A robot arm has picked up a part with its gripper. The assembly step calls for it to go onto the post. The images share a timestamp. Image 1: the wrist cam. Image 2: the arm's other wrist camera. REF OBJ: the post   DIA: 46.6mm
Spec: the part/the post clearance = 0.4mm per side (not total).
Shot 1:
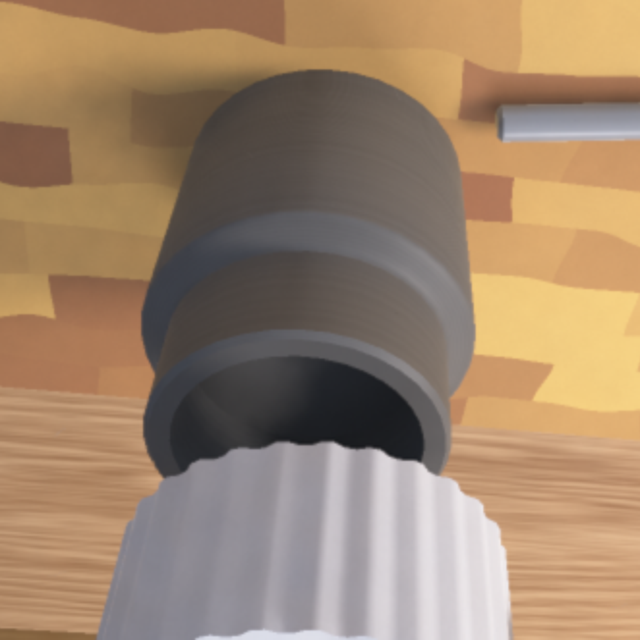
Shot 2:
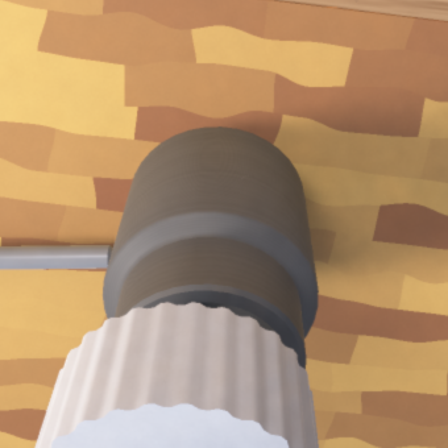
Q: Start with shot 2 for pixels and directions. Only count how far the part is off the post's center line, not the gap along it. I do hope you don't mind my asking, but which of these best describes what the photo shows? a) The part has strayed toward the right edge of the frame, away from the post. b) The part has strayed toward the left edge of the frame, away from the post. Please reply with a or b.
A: b
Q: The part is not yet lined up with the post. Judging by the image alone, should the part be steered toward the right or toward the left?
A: Toward the right
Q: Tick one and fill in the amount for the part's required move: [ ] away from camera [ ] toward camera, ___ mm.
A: Away from camera, 5 mm
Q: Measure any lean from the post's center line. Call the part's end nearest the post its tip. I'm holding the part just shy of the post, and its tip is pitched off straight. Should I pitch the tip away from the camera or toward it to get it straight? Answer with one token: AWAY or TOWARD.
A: TOWARD
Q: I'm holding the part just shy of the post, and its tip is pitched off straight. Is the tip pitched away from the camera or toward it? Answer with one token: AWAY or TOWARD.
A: AWAY
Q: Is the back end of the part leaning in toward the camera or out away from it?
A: toward
